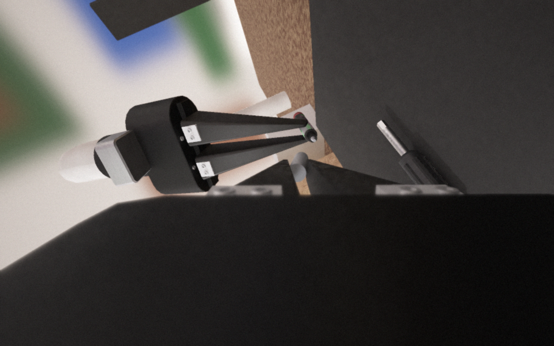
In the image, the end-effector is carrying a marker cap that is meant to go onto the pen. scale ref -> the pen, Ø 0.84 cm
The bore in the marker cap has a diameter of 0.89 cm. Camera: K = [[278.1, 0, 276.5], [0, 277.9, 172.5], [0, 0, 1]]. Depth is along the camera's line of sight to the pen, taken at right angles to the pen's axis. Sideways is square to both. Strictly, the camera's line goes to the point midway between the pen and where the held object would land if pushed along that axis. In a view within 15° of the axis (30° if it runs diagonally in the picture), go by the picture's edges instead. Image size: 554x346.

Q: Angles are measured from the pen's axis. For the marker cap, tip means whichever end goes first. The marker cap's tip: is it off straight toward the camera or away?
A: Away, by 18°.

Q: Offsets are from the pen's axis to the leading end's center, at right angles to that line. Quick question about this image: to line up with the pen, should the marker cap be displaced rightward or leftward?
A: It should be displaced rightward.

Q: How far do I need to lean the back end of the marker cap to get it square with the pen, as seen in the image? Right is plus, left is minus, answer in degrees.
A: 5°
